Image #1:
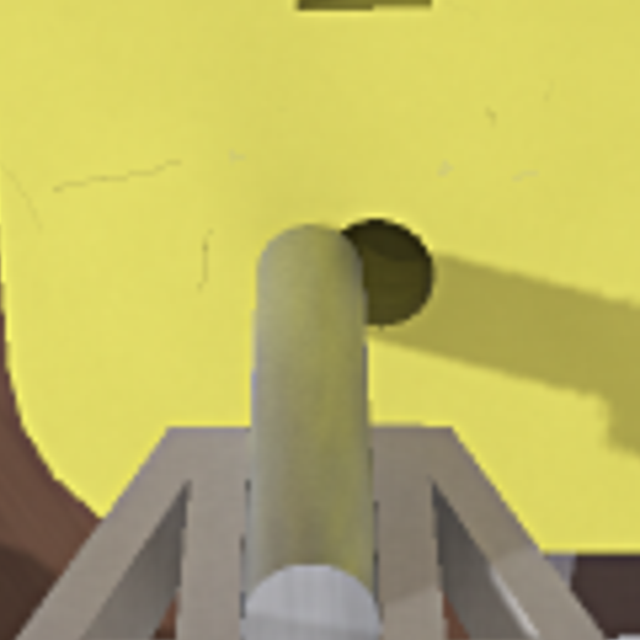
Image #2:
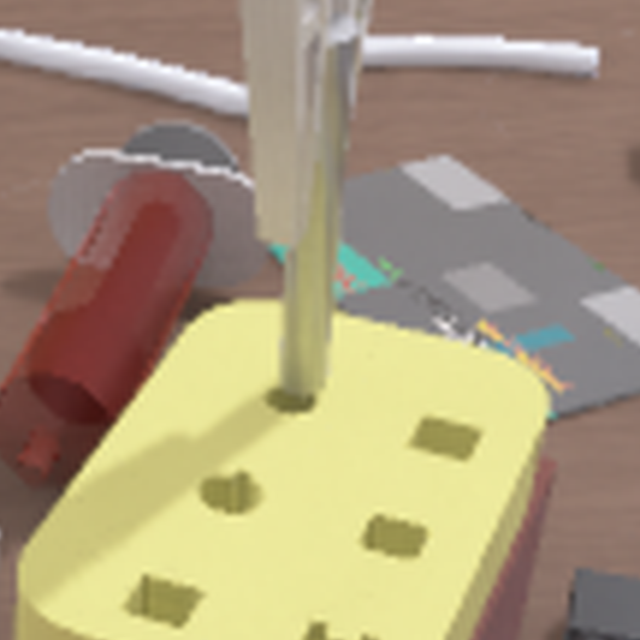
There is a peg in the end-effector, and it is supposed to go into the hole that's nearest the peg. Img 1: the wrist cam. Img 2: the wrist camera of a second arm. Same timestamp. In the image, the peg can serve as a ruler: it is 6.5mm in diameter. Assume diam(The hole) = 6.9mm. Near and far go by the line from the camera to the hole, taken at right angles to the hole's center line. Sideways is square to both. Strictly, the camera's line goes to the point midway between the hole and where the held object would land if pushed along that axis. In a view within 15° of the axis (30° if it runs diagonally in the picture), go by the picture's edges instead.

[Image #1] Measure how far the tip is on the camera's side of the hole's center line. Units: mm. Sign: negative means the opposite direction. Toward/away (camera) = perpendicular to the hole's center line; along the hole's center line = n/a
-2

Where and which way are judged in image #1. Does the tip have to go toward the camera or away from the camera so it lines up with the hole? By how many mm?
2 mm toward
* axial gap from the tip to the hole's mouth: 1 mm

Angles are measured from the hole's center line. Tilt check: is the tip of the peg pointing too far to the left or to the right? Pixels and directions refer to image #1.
left

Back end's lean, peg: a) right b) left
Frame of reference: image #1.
a
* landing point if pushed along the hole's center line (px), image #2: [301, 384]
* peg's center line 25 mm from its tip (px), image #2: [314, 219]
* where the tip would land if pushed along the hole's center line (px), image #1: [311, 272]

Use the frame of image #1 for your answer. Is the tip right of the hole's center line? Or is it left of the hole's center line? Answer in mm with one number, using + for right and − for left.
-4

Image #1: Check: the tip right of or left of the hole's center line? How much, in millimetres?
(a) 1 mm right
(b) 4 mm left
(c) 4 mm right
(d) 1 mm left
b
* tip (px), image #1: [309, 275]
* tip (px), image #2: [301, 380]

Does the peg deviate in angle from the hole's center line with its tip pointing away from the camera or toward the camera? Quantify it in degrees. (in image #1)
3° away

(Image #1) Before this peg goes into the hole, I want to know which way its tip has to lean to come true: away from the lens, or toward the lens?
Toward the lens
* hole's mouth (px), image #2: [290, 399]
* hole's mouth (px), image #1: [378, 273]
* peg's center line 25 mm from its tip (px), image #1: [310, 425]
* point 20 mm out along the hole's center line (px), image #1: [333, 392]

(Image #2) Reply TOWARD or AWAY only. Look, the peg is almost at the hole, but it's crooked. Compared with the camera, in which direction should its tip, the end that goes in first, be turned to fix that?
TOWARD
